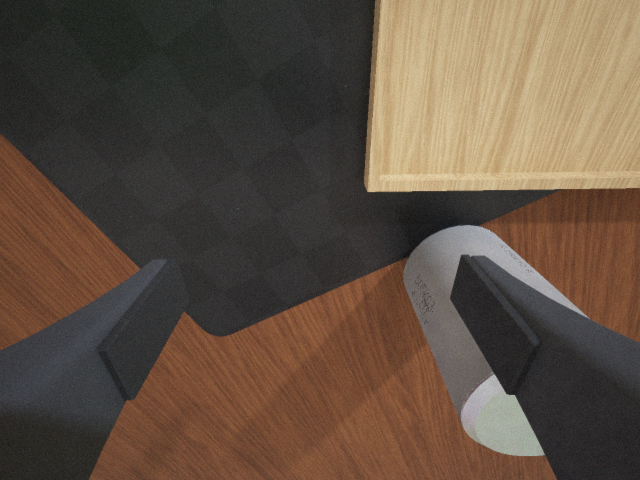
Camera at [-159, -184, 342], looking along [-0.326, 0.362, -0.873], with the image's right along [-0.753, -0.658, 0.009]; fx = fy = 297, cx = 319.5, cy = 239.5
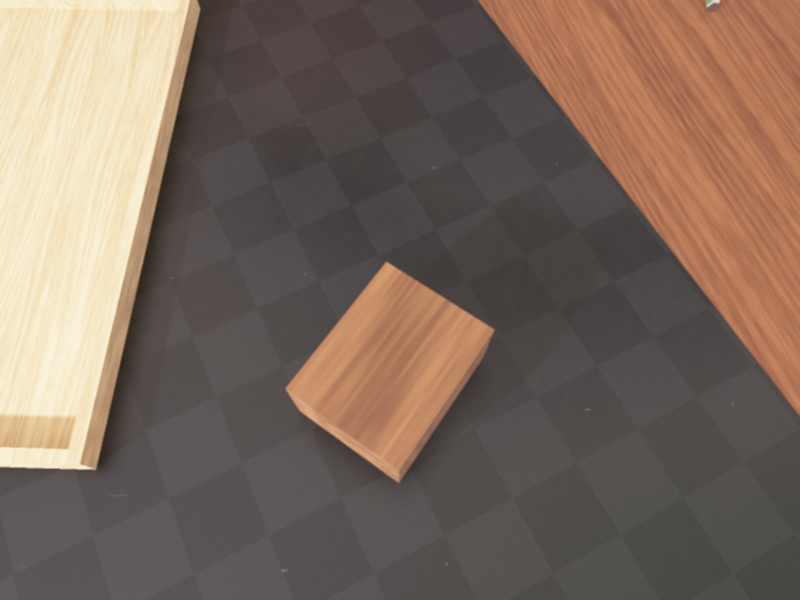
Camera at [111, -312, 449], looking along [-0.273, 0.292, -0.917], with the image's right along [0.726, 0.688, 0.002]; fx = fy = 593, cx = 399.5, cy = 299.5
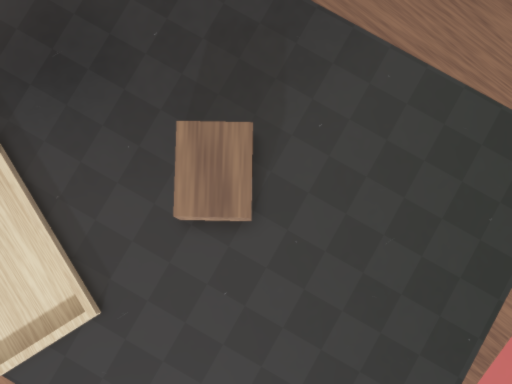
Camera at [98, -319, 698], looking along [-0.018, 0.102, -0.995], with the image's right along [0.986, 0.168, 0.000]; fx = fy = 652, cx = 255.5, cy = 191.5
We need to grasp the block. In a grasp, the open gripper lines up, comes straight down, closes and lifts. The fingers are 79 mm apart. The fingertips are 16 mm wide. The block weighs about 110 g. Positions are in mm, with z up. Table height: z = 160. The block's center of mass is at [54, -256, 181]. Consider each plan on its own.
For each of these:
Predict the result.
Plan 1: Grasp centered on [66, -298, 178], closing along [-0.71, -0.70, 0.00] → It slips out as the fingers close.
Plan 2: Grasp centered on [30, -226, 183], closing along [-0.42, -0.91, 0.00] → It slips out as the fingers close.
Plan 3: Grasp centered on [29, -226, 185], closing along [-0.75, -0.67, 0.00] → It slips out as the fingers close.
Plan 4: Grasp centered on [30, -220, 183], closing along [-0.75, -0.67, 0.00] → It slips out as the fingers close.
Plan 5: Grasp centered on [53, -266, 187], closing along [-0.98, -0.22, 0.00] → It's held firmly, and lifts cleanly.
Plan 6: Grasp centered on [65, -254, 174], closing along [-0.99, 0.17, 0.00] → A finger hits the block on the way in.
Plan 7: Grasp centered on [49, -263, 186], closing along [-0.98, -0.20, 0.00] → It's held firmly, and lifts cleanly.
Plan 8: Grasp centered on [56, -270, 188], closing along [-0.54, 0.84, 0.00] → A finger hits the block on the way in.
